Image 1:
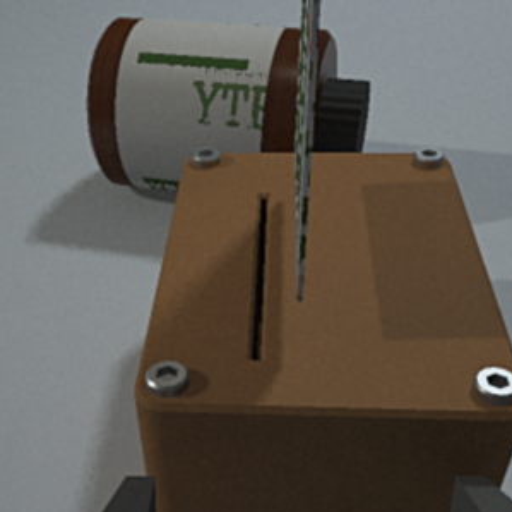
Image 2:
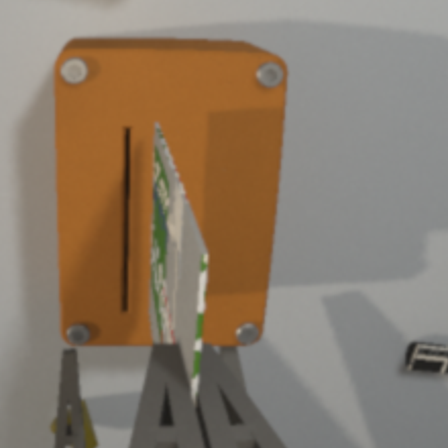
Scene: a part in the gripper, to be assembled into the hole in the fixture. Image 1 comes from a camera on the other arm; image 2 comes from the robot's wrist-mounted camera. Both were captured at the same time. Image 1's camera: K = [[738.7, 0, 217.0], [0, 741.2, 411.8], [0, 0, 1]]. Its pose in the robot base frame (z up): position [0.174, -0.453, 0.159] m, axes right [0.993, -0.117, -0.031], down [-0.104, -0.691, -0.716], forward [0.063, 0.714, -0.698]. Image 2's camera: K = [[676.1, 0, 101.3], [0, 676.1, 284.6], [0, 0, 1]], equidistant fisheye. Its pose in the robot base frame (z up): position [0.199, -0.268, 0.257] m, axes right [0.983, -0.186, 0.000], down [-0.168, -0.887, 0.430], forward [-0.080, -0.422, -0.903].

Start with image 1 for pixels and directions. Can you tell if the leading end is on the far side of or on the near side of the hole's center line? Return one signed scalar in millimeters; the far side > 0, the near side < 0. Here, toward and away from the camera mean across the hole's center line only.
4

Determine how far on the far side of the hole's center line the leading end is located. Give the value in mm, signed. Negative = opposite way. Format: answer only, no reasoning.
4

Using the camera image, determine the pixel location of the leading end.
(298, 216)

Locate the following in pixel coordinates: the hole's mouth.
(260, 265)

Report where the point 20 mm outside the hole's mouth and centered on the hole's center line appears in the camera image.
(261, 165)

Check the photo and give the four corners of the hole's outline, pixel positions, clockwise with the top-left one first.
(260, 196), (267, 196), (261, 354), (251, 354)

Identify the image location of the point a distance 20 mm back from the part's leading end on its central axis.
(303, 108)

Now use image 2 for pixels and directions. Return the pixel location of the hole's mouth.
(126, 225)

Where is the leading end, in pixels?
(153, 222)

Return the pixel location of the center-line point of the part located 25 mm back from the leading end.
(161, 259)

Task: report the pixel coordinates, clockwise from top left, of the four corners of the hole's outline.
(124, 131), (130, 131), (127, 310), (122, 310)

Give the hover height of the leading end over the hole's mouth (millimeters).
8

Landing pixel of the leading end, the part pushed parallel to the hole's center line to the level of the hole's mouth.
(151, 212)

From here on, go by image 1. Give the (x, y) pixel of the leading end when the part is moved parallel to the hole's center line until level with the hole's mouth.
(296, 254)
